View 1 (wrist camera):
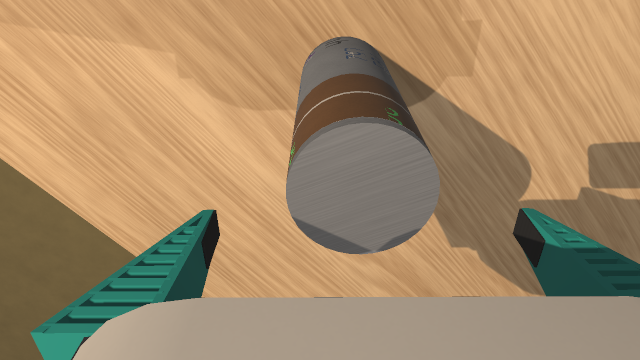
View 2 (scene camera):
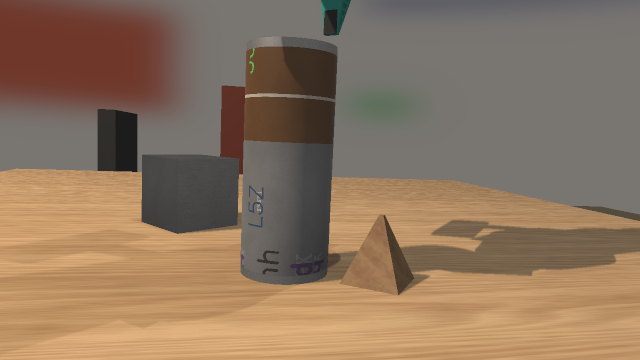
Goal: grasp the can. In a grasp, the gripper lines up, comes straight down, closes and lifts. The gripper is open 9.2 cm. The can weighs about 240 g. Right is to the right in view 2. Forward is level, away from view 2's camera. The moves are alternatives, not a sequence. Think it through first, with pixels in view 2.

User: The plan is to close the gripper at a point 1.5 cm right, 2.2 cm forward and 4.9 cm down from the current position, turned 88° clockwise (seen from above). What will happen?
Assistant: Open fingertips: [256, 105] and [384, 107]
Their height above the table: 10.2 cm
Way in: clear.
The fingers overlap it by 3.2 cm from their tips.
They meet a corner or a slope.
That's too steep for friction to hold.
Answer: It slips out as the fingers close.

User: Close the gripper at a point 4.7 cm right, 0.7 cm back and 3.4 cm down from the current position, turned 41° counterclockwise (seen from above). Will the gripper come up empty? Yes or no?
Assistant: Open fingertips: [350, 86] and [402, 67]
Their height above the table: 11.7 cm
Way in: clear.
Between the pads: nothing. They close 1.3 cm to the side of it.
Answer: Yes

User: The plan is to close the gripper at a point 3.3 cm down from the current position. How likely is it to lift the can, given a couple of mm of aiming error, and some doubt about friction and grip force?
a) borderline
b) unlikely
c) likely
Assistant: Open fingertips: [240, 61] and [327, 84]
Their height above the table: 11.8 cm
Way in: clear.
The fingers overlap it by 1.6 cm from their tips.
Width at the pads: 5.2 cm
Once gripped, the pads press on it head-on.
Weight: about 240 g
Center of mass: [288, 161], 0.1 cm horizontally from the middle of where it's gripped
The pads can hold that.
Answer: c

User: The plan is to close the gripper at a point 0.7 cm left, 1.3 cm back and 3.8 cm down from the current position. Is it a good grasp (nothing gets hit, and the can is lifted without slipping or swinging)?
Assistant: Open fingertips: [220, 67] and [316, 89]
Their height above the table: 11.3 cm
Way in: clear.
The fingers overlap it by 2.1 cm from their tips.
Width at the pads: 5.4 cm
Once gripped, the pads press on it head-on.
Weight: about 240 g
Center of mass: [288, 161], 0.1 cm horizontally from the middle of where it's gripped
The pads can hold that.
Answer: Yes

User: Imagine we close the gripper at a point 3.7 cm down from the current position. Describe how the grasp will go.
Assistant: Open fingertips: [240, 69] and [327, 90]
Their height above the table: 11.4 cm
Way in: clear.
The fingers overlap it by 2.0 cm from their tips.
Width at the pads: 5.2 cm
Once gripped, the pads press on it head-on.
Weight: about 240 g
Center of mass: [288, 161], 0.1 cm horizontally from the middle of where it's gripped
The pads can hold that.
Answer: It's held firmly, and lifts cleanly.
